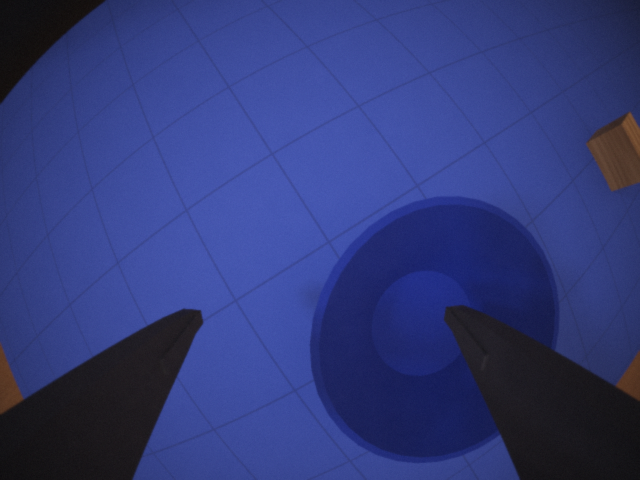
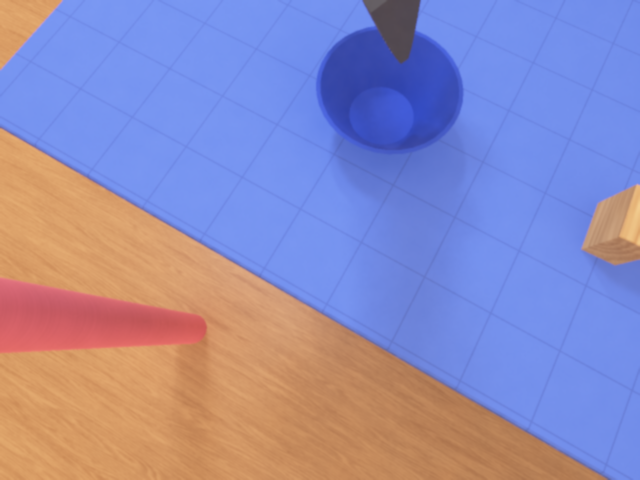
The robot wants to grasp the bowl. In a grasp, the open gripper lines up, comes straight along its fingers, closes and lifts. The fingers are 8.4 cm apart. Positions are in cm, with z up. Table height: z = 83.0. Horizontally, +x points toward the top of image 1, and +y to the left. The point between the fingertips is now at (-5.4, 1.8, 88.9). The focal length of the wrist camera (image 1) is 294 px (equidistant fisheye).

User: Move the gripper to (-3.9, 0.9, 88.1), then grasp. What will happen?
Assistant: The fingers miss it, and close on air.

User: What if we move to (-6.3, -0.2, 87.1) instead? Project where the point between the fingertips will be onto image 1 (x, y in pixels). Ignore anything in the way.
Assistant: (373, 331)

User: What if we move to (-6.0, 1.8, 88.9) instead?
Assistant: (323, 336)

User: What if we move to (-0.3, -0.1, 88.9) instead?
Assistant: (375, 168)

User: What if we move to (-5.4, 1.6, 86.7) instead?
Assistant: (327, 310)

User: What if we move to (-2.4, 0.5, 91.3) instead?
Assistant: (374, 213)

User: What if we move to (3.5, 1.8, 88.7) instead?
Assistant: (323, 82)

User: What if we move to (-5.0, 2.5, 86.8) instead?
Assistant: (305, 299)

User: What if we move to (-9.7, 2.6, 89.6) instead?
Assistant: (298, 441)
